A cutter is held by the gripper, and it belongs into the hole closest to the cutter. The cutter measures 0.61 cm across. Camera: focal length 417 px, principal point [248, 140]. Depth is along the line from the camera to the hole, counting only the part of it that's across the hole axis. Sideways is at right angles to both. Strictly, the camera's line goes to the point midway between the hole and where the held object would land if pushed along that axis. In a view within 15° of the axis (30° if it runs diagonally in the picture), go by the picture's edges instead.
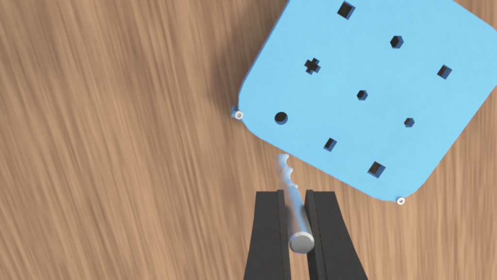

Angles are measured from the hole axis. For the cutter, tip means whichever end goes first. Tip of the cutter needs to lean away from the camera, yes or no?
No
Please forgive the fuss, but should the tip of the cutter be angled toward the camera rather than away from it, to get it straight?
Yes
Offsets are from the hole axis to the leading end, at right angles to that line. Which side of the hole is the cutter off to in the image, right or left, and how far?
Left, 7 mm
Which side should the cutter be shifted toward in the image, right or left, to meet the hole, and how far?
Right, 7 mm
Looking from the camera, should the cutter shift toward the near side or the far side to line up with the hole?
Near side
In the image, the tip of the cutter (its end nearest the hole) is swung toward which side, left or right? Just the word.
right
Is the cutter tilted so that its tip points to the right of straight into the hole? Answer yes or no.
yes
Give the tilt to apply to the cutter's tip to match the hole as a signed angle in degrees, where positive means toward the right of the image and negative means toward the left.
-2°
